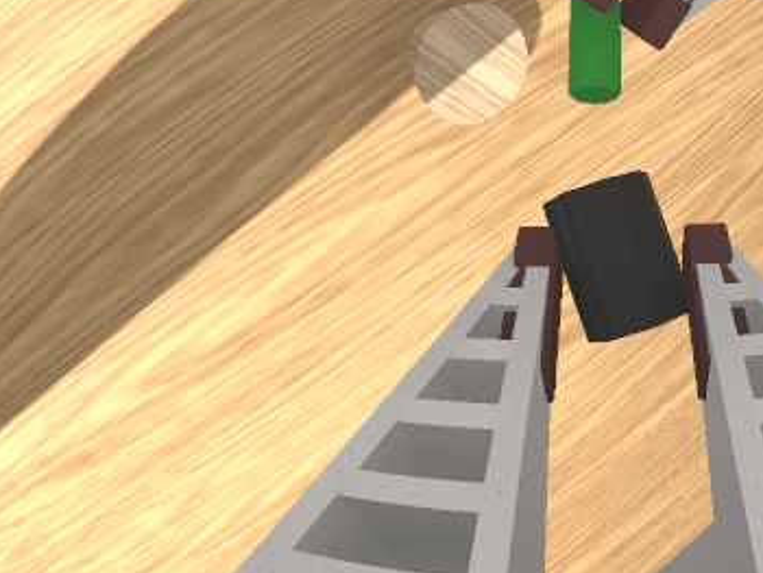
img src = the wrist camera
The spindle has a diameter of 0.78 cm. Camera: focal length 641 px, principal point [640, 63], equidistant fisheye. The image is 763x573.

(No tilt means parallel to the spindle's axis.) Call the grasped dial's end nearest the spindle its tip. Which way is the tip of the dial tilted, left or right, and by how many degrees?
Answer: Left, 18 degrees
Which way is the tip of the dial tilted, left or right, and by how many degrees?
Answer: Left, 18 degrees
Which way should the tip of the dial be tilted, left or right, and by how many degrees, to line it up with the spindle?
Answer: Right, 18 degrees
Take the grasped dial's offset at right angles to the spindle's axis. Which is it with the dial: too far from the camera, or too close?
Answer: Too far from the camera, 1.3 mm.
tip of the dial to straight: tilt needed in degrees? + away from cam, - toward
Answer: +7°
